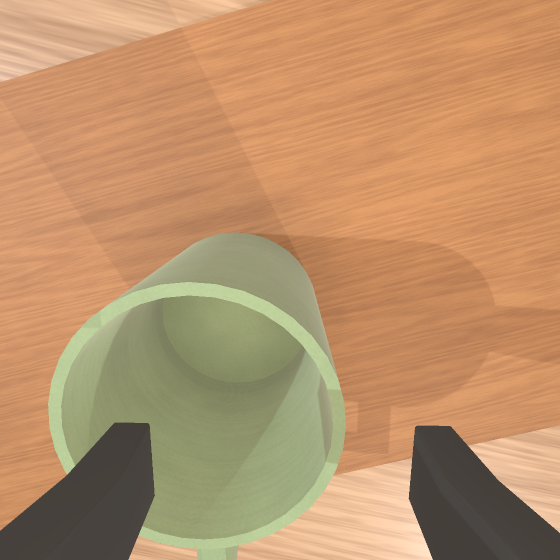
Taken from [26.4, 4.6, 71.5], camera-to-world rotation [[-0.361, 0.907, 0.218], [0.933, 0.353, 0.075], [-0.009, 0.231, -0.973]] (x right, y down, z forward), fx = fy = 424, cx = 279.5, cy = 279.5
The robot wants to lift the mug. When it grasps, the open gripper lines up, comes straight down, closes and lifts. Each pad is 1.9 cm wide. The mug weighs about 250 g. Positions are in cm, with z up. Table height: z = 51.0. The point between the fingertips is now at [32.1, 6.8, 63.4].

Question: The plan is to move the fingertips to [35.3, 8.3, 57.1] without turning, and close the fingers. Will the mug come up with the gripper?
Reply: No

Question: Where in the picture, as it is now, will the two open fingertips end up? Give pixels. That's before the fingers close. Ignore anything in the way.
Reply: [215, 436] and [364, 437]

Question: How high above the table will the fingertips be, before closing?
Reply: 6.1 cm
